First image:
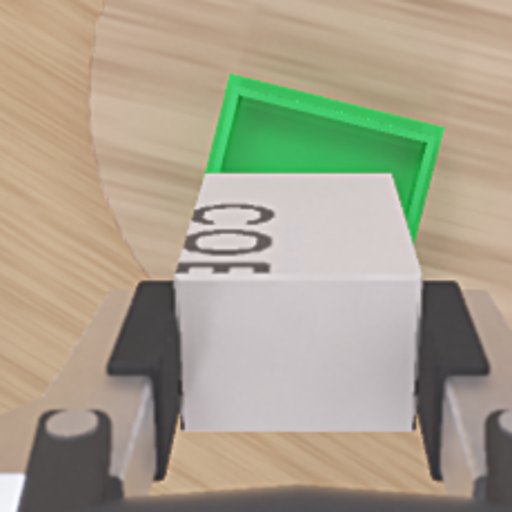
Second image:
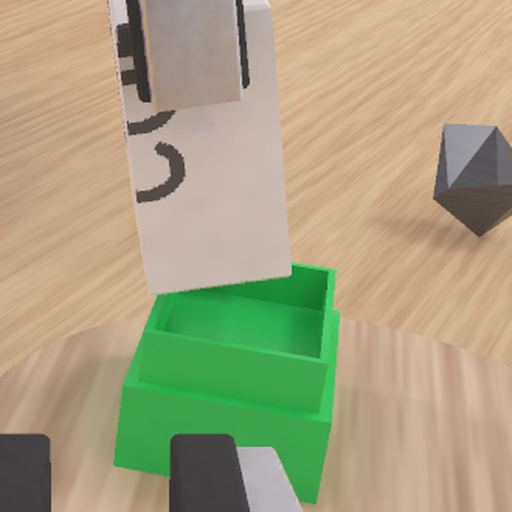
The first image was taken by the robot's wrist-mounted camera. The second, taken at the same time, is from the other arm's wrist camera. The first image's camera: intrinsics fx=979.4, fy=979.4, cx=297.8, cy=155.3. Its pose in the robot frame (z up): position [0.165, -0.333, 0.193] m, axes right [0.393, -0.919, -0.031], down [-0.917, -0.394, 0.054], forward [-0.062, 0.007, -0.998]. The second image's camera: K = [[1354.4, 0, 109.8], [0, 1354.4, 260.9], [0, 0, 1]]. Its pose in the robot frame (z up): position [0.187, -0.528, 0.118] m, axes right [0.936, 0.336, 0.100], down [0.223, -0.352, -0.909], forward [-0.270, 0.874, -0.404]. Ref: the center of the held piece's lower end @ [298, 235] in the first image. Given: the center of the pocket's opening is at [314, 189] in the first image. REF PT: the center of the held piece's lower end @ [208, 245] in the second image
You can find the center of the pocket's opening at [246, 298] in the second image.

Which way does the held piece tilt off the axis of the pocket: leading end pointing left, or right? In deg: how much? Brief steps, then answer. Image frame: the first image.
Leading end at [298, 235]
30 mm back along its center line: [298, 316]
If it were straight, that would be at [291, 266]
The difference has a component of 6.8 px right
At about 7.61 px/mm, that's 6.8 / 7.61 = 0.9 mm
Its rear end leans asin(0.9 / 30) = 2° that way, so its leading end points left
=> Left, 2°

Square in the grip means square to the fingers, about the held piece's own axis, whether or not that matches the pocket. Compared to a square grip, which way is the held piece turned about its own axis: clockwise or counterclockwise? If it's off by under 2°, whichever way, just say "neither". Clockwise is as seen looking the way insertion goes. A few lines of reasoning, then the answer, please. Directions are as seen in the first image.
Across its leading end, its midline runs from [211, 235] to [385, 235]
Square in the fingers, that would run from [211, 235] to [385, 235]
So it's rolled about 0°
=> neither

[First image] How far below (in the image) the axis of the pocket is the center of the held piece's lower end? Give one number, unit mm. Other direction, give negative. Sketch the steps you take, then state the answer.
Leading end at [298, 235], pocket at [314, 189]
Gap along the axis ≈ 7.6 mm
Pushed straight in, it lands at [299, 229]
Its miss has a component of 39.8 px down in the image
Scale that way ≈ 5.89 px/mm
Offset = 39.8 / 5.89 = 6.8 mm
=> +6.8

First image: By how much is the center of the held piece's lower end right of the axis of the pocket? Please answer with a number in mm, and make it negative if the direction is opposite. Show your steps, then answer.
Leading end at [298, 235], pocket at [314, 189]
Gap along the axis ≈ 7.6 mm
Pushed straight in, it lands at [299, 229]
Its miss has a component of 15.2 px left
Scale that way ≈ 5.92 px/mm
Offset = 15.2 / 5.92 = 2.6 mm
=> -2.6

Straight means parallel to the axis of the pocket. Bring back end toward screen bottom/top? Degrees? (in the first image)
Toward screen top, 13°

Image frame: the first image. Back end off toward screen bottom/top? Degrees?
Toward screen bottom, 13°

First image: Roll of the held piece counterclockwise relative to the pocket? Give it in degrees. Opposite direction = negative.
+14

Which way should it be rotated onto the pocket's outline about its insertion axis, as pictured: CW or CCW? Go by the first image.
CW
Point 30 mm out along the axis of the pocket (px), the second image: [275, 117]
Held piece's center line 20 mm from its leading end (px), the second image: [196, 125]
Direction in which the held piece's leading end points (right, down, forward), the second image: [0.13, 0.89, 0.44]
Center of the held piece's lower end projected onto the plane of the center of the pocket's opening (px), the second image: [202, 288]

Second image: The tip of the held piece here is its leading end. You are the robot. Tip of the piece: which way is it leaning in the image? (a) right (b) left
a

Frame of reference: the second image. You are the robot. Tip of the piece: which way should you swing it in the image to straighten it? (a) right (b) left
b

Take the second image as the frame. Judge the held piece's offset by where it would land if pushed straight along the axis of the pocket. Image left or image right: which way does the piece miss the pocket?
Image left

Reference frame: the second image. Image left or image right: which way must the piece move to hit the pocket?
Image right
